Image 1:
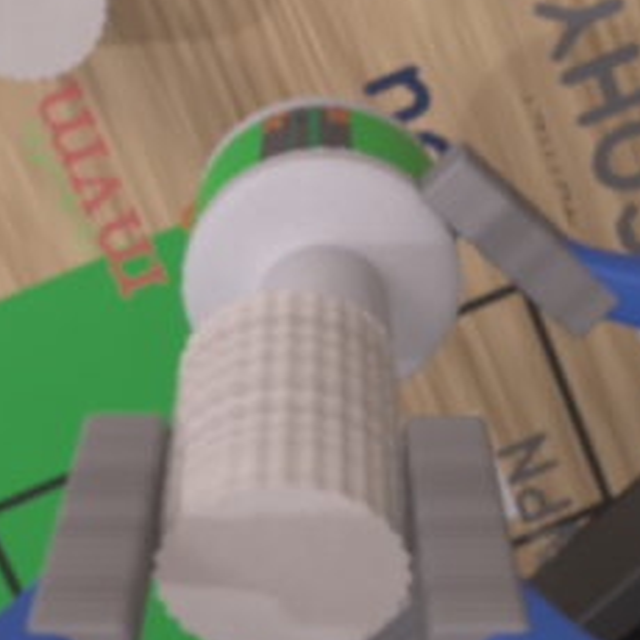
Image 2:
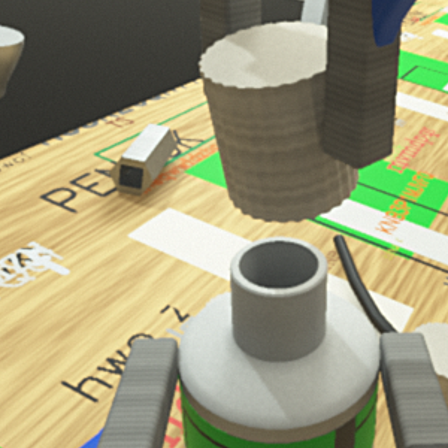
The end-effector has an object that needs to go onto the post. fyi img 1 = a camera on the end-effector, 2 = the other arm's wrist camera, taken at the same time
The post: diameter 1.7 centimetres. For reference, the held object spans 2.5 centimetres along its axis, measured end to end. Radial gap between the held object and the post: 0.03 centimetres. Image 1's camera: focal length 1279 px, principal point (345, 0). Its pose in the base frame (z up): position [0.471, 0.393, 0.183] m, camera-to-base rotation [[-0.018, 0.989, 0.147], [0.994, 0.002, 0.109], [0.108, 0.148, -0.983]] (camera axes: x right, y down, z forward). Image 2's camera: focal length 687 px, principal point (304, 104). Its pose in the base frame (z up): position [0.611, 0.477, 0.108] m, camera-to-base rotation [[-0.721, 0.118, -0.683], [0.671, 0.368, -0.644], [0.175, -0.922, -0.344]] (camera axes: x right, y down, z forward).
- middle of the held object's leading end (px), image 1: (289, 374)
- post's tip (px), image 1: (323, 365)
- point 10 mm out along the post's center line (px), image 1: (324, 416)
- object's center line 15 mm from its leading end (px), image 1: (285, 486)
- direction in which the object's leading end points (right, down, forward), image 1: [-0.01, -0.46, 0.89]
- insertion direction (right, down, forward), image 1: [-0.02, -0.30, 0.95]
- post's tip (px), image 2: (278, 263)
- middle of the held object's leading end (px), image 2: (293, 180)
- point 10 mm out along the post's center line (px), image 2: (278, 214)
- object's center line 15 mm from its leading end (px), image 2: (281, 107)
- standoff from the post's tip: 12.3 mm
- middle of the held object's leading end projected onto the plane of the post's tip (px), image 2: (293, 238)
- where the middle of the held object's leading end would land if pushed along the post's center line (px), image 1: (291, 313)

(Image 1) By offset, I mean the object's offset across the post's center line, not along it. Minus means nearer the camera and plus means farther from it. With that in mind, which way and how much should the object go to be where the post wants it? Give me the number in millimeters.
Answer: +6.9 mm

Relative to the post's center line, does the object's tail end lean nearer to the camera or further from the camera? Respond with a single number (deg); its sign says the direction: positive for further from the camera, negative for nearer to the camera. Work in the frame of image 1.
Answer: 10

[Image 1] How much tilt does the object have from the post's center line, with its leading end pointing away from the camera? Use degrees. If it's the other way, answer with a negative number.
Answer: -10

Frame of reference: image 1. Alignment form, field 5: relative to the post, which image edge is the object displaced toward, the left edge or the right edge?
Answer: Left edge

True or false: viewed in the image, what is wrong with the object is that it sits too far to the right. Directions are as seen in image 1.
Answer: False
